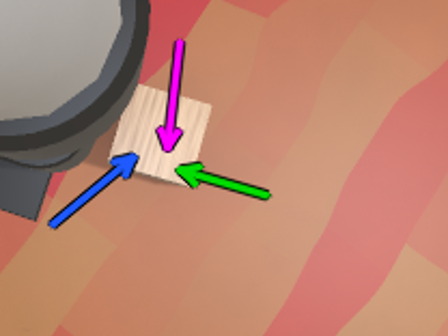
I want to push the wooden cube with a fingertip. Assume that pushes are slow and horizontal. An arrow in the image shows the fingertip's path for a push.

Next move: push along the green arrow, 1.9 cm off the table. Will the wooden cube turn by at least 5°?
Yes
